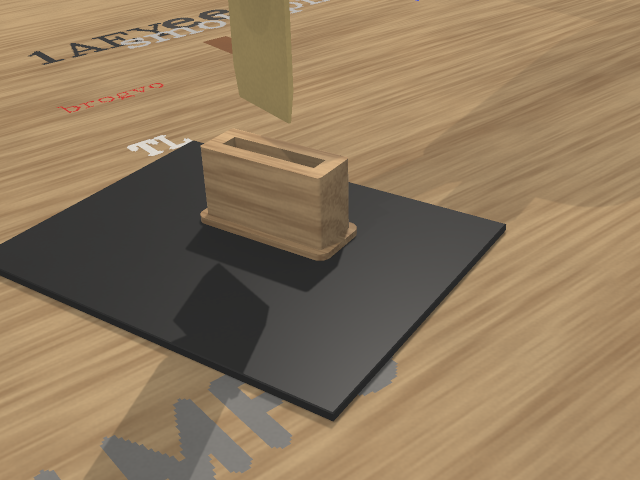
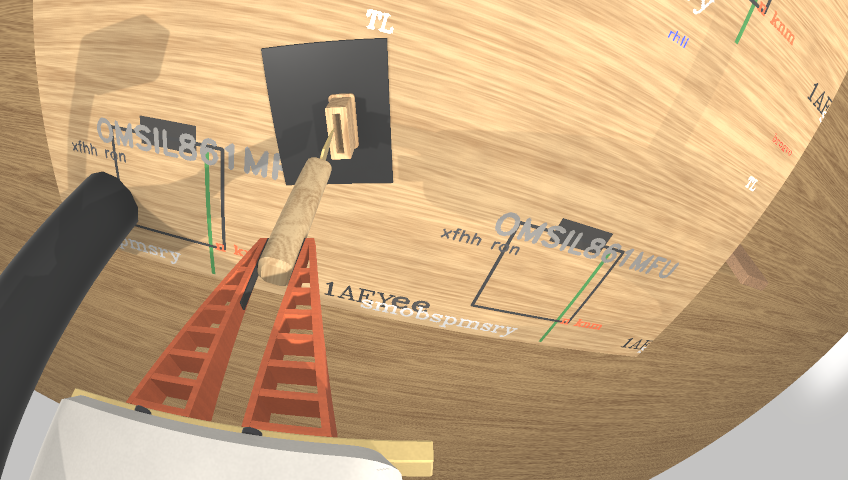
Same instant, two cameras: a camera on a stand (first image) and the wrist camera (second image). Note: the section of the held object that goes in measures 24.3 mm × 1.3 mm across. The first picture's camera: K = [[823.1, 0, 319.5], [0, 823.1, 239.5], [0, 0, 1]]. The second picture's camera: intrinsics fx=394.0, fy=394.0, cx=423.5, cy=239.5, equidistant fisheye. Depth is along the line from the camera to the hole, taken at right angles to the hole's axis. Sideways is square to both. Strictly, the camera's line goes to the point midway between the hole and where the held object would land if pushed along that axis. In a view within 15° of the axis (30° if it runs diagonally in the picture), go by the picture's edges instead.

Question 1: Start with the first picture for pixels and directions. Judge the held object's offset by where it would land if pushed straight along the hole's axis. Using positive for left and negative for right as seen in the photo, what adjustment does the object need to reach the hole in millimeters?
-1.4 mm
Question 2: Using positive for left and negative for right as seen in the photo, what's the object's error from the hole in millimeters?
+1.4 mm
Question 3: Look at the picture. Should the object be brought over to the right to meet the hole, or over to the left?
right
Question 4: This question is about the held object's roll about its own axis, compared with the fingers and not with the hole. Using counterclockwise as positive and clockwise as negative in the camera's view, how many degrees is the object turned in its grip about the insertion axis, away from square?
-21°
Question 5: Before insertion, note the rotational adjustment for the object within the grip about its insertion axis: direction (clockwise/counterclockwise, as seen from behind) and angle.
Counterclockwise, 21°
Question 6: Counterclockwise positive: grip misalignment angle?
-21°
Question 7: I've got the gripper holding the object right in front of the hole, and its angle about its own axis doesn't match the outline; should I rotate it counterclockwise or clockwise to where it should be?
Rotate it 21° counterclockwise.
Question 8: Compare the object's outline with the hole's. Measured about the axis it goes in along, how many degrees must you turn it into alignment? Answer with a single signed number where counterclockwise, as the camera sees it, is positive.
+21 degrees
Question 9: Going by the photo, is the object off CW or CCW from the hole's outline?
It's off 21° CW.
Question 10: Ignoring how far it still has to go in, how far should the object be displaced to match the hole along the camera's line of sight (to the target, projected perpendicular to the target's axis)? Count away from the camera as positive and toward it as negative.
+2.7 mm
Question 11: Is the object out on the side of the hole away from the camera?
No
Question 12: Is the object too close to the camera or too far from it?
Too close
